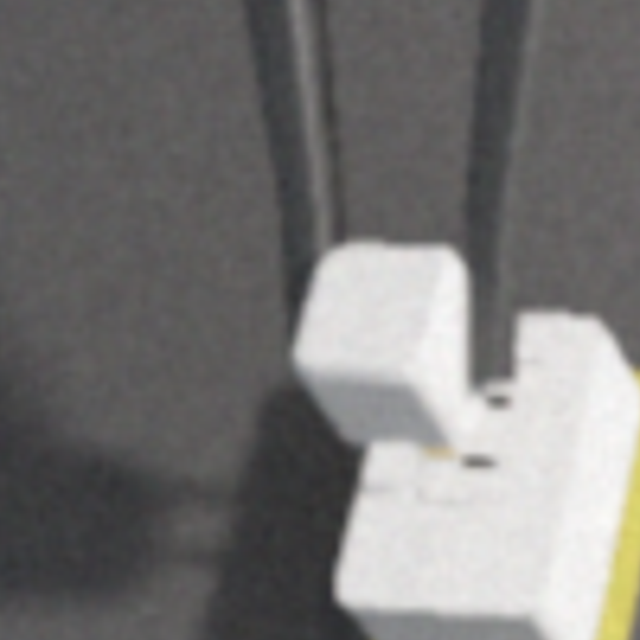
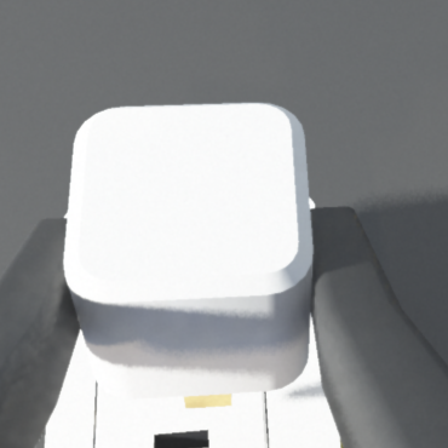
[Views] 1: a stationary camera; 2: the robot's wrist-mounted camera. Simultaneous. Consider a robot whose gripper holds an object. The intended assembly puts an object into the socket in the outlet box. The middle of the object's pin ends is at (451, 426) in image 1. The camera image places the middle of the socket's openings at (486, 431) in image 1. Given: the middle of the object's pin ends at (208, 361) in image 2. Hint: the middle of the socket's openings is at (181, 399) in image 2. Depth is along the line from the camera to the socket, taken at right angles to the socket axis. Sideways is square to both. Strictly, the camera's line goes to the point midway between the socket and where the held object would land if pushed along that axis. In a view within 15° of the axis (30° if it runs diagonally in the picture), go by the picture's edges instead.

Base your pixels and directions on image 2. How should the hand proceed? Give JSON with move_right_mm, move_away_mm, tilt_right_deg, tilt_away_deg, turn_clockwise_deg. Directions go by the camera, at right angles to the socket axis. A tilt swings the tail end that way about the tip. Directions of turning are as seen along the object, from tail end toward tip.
{"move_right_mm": -4.6, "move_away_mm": -1.8, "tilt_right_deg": -1, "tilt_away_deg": 1, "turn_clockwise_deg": -1}
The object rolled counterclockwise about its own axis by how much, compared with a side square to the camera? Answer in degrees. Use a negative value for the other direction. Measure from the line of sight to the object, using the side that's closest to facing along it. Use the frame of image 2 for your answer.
-5
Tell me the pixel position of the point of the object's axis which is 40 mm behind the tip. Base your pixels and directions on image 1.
(373, 312)
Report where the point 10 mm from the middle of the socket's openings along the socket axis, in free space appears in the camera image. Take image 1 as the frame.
(468, 405)
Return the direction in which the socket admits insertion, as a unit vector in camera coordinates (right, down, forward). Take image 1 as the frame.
[0.26, 0.47, 0.84]
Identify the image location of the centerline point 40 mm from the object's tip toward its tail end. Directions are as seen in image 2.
(190, 192)
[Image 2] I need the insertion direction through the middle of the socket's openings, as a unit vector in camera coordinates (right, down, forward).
[-0.05, 0.63, 0.77]
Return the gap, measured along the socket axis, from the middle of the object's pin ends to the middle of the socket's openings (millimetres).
5.9 mm
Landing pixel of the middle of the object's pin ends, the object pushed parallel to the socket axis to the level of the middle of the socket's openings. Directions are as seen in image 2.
(211, 381)
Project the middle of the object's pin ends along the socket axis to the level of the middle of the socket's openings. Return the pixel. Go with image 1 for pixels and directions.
(461, 442)
